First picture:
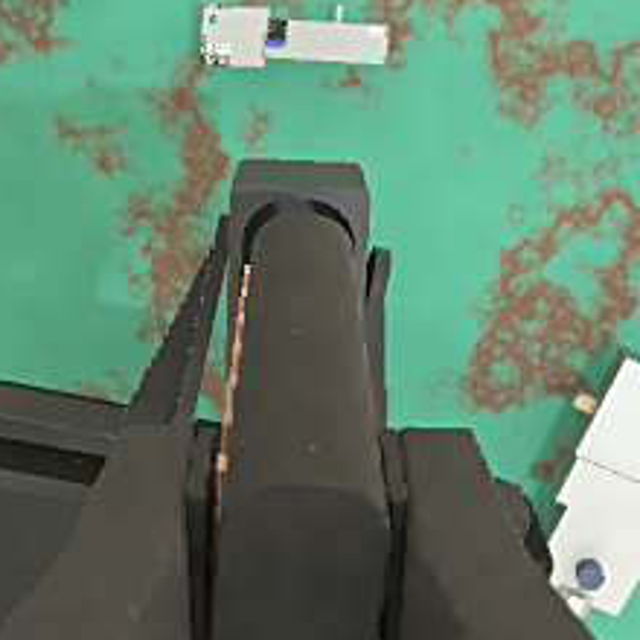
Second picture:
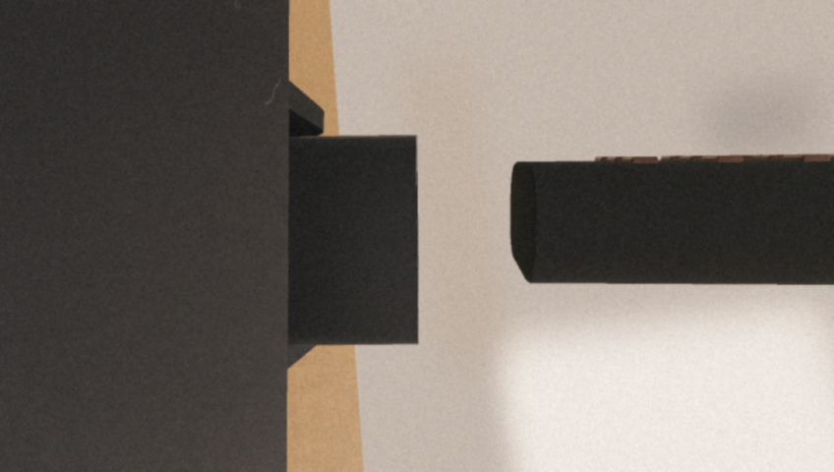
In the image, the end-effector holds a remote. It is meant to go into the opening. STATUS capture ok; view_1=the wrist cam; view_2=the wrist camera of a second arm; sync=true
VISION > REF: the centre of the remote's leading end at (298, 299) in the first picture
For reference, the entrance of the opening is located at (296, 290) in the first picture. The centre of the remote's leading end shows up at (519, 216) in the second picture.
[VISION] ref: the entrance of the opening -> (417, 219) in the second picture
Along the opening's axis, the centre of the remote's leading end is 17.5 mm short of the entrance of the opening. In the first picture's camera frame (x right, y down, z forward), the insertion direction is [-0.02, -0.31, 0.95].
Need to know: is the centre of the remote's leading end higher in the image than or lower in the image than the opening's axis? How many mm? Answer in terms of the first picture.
higher, 3.1 mm

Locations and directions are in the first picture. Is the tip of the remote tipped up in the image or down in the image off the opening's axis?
up

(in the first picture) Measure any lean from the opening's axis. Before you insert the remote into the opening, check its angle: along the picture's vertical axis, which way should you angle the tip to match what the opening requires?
Down

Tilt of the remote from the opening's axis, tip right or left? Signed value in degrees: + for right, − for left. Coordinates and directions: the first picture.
0

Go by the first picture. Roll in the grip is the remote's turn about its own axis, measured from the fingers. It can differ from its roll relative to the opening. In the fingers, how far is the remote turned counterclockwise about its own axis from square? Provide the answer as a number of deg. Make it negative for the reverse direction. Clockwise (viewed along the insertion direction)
-5

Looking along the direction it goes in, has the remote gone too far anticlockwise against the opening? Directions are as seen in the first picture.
No

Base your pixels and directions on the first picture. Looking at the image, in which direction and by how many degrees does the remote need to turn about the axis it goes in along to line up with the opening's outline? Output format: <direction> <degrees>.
counterclockwise 3
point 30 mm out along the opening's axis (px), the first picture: (296, 334)
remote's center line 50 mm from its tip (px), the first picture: (297, 411)
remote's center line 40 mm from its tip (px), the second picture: (761, 215)
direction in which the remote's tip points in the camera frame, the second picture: [-1.00, 0.00, 0.08]
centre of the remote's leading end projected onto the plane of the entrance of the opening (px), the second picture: (417, 217)
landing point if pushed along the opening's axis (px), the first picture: (297, 275)

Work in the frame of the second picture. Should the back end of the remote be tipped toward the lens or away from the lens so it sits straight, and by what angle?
Away from the lens, 4°

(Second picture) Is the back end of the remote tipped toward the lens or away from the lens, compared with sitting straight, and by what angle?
Toward the lens, 4°

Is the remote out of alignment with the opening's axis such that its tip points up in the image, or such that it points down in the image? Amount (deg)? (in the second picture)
0°
